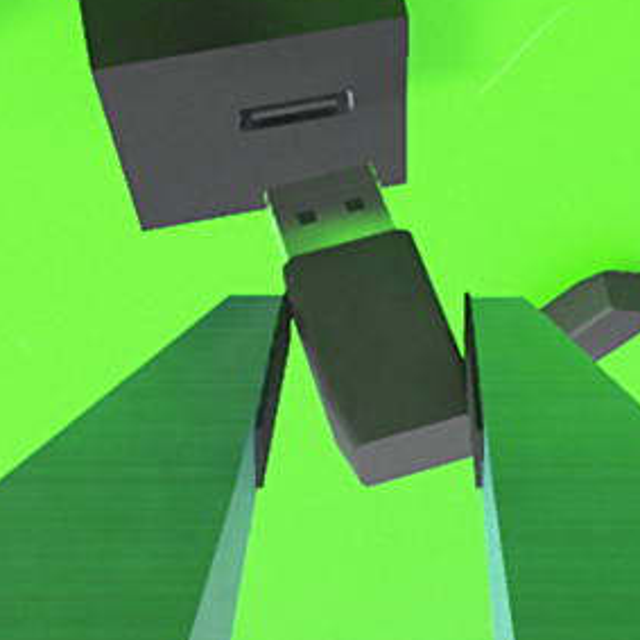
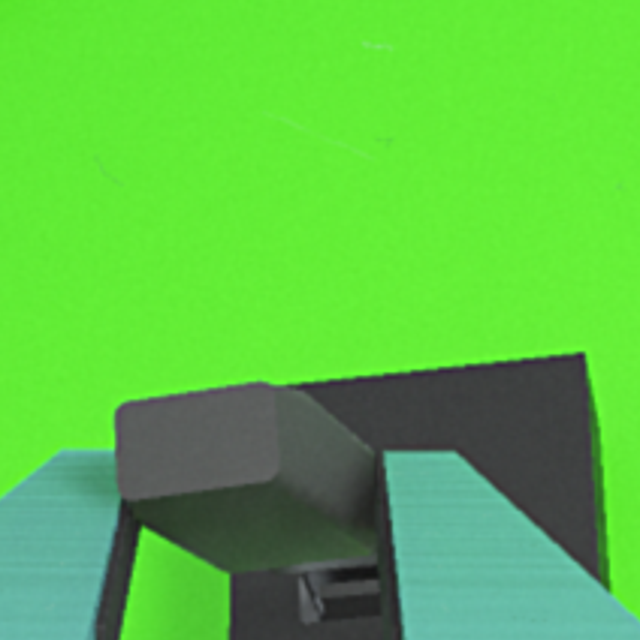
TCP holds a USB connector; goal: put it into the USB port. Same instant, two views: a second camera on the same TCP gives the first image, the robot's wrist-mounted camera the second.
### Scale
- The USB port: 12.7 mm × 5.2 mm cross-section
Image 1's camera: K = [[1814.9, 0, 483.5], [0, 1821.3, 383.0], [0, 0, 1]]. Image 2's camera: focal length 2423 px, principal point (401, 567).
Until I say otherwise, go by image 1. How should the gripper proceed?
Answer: Tilt the USB connector's back end 6 degrees left and 17 degrees away from the camera, pivoting on its tip. Move the USB connector 0.8 mm left. Then push it straight in.
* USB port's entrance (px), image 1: (295, 111)
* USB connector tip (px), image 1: (319, 189)
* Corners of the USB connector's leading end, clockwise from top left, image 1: (263, 188), (370, 160), (374, 189), (268, 217)
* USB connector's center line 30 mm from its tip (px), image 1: (397, 397)
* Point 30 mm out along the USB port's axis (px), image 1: (347, 359)
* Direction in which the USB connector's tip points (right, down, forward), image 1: [-0.31, -0.75, 0.58]
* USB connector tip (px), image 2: (339, 541)
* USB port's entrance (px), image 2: (370, 591)
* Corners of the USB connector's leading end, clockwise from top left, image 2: (270, 525), (406, 506), (410, 558), (274, 576)
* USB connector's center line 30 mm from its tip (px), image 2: (226, 462)
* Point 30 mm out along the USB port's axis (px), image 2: (300, 410)
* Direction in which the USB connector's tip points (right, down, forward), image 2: [0.25, 0.18, 0.95]
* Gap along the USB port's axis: 10.1 mm
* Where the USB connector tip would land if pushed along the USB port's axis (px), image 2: (361, 597)
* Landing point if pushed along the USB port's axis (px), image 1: (302, 108)

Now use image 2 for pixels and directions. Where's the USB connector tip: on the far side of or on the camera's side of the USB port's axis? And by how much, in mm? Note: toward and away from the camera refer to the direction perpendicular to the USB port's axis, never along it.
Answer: Camera's side, 0.3 mm
